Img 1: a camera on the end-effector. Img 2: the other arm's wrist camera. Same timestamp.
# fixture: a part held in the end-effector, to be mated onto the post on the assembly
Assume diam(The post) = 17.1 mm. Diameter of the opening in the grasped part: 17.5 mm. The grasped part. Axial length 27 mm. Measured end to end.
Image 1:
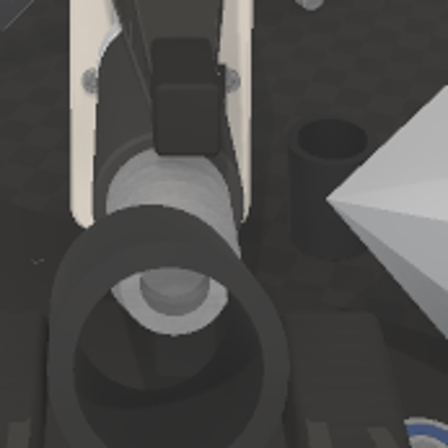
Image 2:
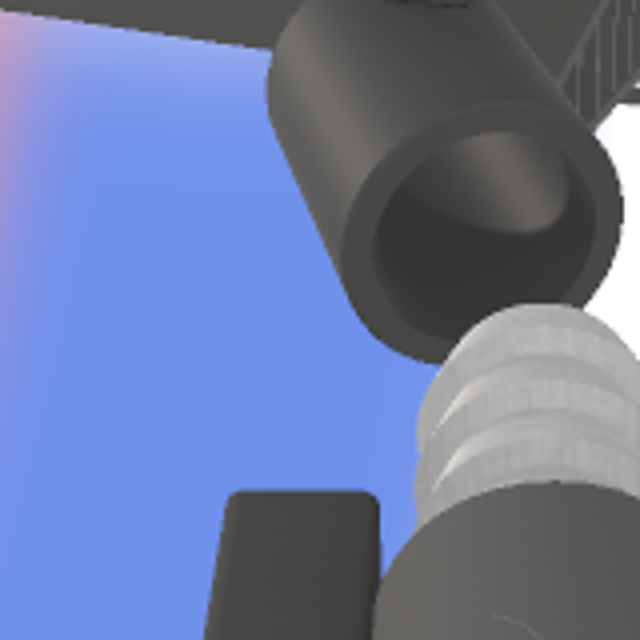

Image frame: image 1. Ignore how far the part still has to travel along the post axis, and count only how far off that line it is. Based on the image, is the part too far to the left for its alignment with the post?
Yes
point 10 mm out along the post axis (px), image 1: (178, 326)
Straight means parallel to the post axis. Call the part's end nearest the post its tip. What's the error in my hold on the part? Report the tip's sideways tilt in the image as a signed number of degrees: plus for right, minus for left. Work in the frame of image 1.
-3°
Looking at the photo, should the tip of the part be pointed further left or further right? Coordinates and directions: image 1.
It should be pointed further right.
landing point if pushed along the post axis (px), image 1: (147, 253)
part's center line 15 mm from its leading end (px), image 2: (431, 144)
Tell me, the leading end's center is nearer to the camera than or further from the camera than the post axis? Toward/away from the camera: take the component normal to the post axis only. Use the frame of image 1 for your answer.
nearer
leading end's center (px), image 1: (150, 307)
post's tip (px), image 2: (541, 384)
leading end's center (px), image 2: (486, 238)
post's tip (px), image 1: (174, 283)
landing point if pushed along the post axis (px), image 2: (486, 344)
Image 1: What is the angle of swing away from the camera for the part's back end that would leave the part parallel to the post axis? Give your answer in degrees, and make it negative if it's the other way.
17
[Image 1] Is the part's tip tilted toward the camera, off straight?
No.
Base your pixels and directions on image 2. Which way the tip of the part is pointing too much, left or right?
It points too much to the right.
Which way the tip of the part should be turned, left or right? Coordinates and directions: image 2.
It should be turned to the left.
